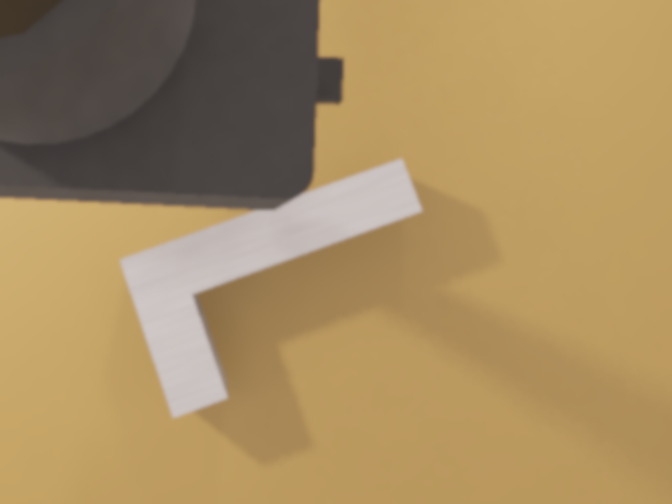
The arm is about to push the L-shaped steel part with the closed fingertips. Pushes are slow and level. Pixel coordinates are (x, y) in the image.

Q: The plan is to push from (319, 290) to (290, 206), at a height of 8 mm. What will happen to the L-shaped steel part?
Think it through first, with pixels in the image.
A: In the image, it goes mostly up.
The center of mass is at (247, 264).
The push's line passes right of the center of mass.
Pushing up, right of the center of mass, turns it counterclockwise.
Answer: It slides, and turns counterclockwise by about 25° (seen from above).
